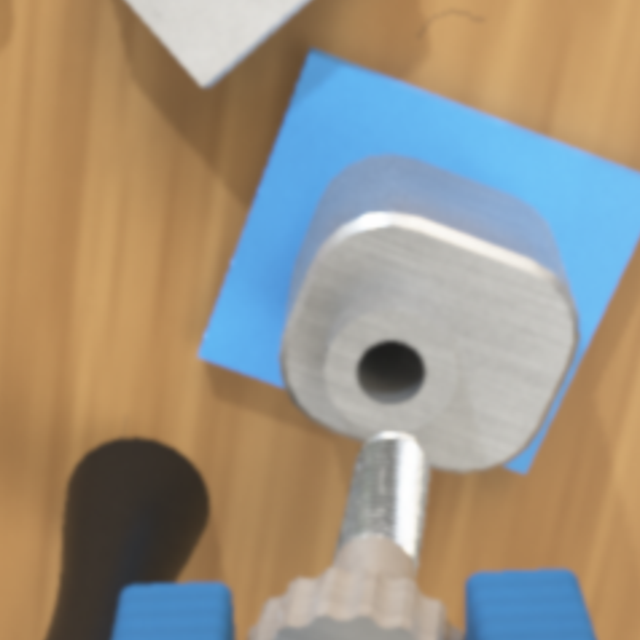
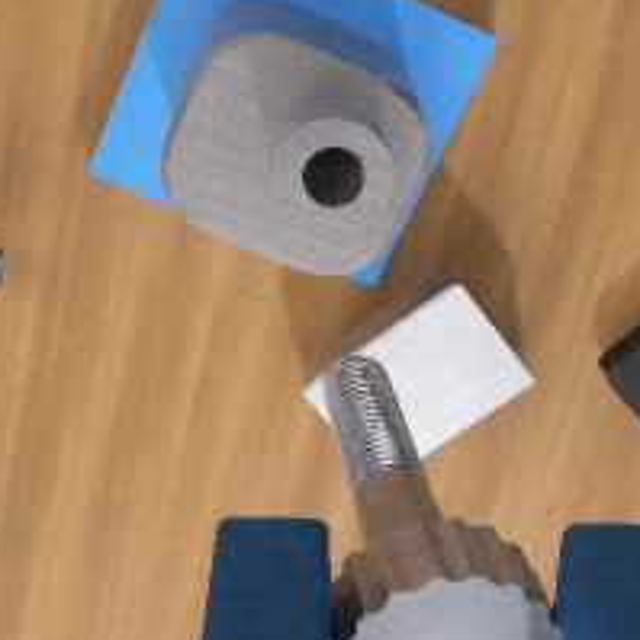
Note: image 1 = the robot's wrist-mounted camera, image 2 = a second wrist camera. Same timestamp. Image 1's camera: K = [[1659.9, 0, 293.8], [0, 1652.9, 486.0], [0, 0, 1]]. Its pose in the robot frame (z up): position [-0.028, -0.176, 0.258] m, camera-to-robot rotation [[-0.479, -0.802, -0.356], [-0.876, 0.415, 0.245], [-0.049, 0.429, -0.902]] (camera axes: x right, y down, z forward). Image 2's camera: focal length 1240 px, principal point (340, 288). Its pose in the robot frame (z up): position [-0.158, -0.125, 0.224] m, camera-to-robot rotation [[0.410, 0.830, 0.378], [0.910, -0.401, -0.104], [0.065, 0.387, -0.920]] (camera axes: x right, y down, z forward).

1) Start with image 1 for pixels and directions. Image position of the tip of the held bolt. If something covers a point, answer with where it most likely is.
(393, 464)
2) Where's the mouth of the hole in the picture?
(390, 372)
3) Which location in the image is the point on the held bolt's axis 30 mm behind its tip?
(369, 599)
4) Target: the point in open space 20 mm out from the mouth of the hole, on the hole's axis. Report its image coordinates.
(391, 431)
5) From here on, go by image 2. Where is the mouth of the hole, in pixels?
(333, 177)
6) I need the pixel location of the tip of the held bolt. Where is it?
(355, 383)
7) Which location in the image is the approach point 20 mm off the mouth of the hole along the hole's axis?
(342, 222)
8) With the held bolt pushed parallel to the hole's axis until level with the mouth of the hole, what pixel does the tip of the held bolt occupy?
(330, 234)
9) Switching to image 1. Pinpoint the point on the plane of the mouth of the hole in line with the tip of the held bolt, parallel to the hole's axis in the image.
(391, 309)
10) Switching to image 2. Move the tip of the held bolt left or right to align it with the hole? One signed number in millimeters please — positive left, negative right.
-2
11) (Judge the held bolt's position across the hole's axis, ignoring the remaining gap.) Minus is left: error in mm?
-2 mm
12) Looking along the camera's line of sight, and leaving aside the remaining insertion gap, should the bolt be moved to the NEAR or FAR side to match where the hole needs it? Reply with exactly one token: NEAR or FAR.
NEAR
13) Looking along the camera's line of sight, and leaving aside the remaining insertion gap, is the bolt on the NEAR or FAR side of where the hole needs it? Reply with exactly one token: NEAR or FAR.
FAR
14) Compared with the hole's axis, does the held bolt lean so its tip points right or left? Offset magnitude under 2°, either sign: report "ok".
left
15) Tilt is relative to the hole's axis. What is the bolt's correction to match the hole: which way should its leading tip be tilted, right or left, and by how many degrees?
Right, 4.2 degrees
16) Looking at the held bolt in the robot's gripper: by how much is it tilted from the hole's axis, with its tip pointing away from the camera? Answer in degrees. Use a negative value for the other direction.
-1.4
